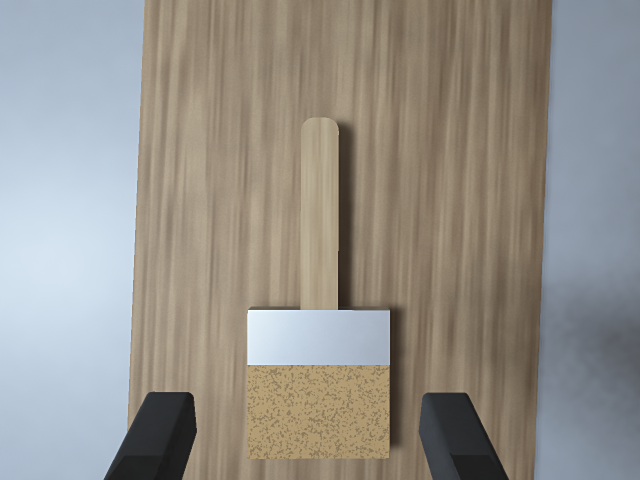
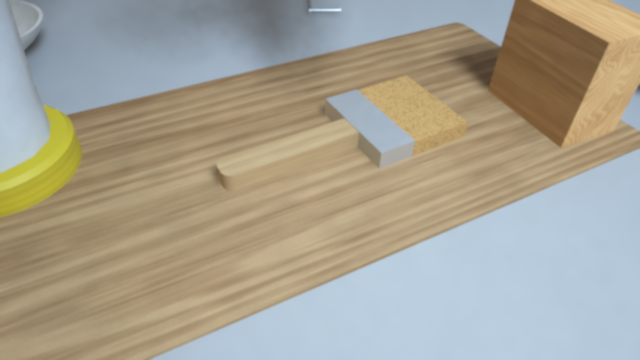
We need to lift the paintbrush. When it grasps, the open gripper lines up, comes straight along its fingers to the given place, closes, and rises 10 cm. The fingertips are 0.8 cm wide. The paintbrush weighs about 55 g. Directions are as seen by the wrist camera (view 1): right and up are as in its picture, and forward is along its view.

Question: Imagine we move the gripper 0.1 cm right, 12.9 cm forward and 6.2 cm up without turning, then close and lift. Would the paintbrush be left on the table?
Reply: No
